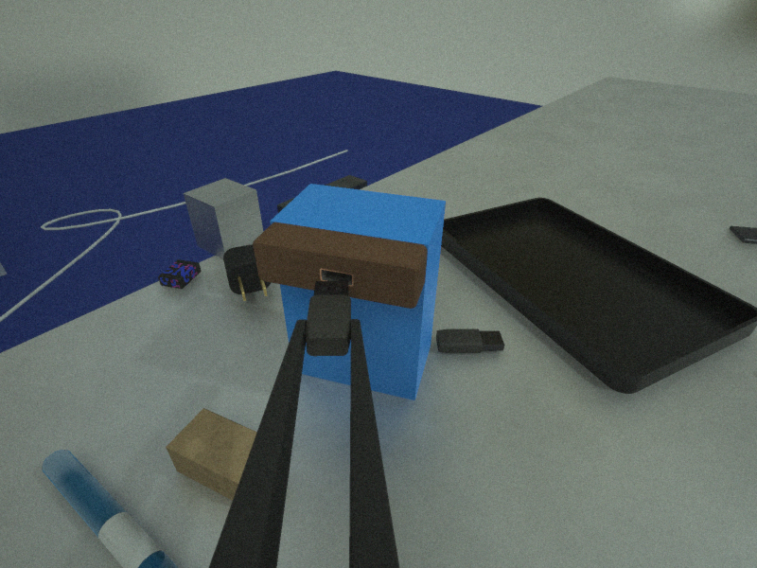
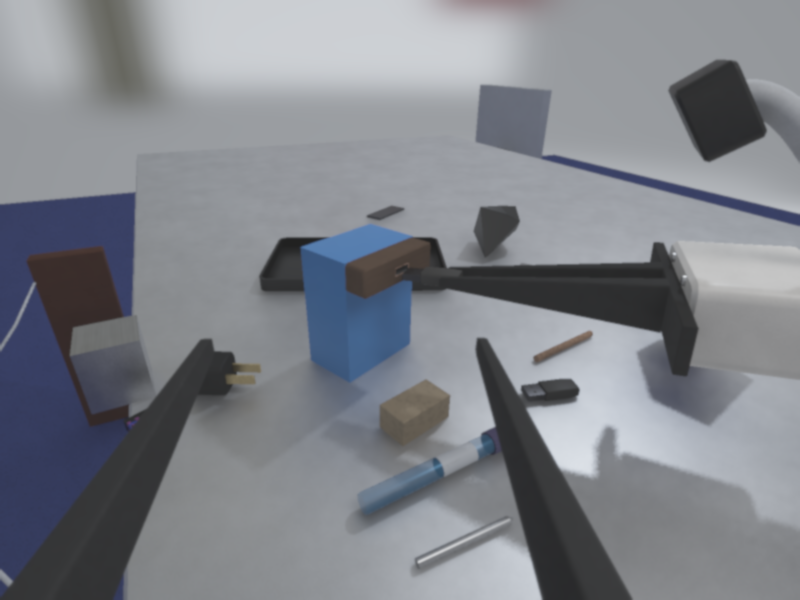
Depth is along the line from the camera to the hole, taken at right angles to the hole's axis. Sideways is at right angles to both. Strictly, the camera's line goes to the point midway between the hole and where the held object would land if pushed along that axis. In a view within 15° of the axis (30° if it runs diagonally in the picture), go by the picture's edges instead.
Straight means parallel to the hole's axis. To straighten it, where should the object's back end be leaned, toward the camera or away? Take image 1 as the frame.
It should be leaned away from the camera.

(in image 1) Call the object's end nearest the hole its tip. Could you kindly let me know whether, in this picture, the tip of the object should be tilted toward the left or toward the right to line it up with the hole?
The tip should be tilted toward the right.

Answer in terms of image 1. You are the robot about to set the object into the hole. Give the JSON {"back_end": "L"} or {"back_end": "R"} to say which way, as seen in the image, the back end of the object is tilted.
{"back_end": "R"}

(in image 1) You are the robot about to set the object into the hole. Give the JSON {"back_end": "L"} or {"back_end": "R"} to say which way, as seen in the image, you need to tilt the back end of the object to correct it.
{"back_end": "L"}

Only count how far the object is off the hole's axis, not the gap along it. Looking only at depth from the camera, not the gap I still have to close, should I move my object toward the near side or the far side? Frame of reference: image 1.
Toward the near side.
